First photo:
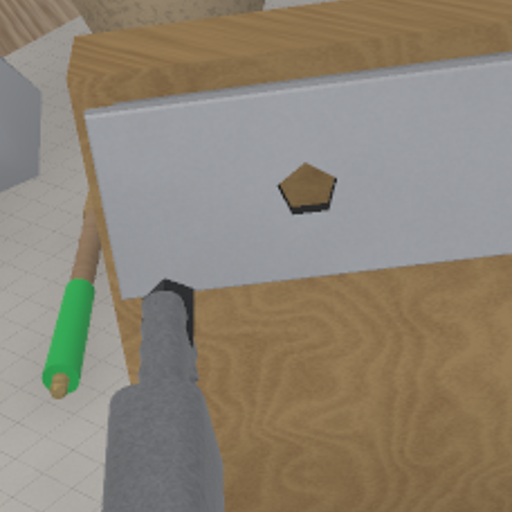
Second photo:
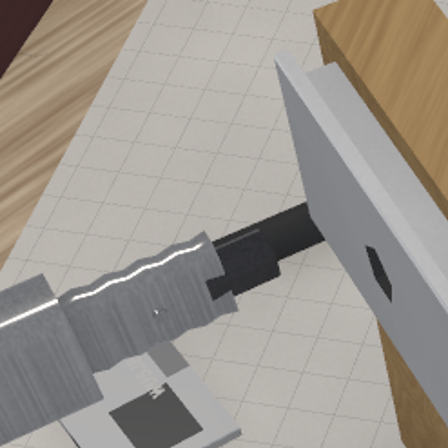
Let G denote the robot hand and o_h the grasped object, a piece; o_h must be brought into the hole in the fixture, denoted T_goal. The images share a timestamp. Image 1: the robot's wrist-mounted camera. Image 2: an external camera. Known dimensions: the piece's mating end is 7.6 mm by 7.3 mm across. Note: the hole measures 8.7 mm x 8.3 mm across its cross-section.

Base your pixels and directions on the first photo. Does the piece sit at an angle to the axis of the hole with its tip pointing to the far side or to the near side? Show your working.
If it were straight, the piece would be seen about 33° from end-on
It's seen about 36° from end-on
Its back end leans 36 - 33 = 3° to the far side, so its tip points to the near side
=> Near side

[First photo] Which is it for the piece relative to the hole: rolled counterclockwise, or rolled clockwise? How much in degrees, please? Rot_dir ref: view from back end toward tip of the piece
4° counterclockwise

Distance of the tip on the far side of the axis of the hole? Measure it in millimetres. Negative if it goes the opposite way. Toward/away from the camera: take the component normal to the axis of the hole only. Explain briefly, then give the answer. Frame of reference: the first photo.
The first photo: tip at (170, 298), hole at (308, 190)
The second photo: tip at (269, 249), hole at (379, 272)
Let g be the gap along the axis, d the offset away from the first photo's camera, and s the offset to the right in the first photo
s ≈ -20.5 mm
In the first photo it looks 13.1 mm out along the axis: 0.49 g + 0.87 d + 0.09 s = 13.1
In the second photo it looks 13.2 mm out along the axis: 0.98 g + 0.16 d - 0.12 s = 13.2
Solving: g = 9.0 mm, d = 12.1 mm
=> 12.1
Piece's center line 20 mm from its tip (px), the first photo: (168, 387)
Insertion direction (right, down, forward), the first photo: [0.01, -0.58, 0.81]
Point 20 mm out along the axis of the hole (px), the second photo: (243, 327)
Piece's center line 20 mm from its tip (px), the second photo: (140, 307)
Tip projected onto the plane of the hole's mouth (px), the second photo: (327, 227)
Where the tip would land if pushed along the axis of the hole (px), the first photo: (171, 265)
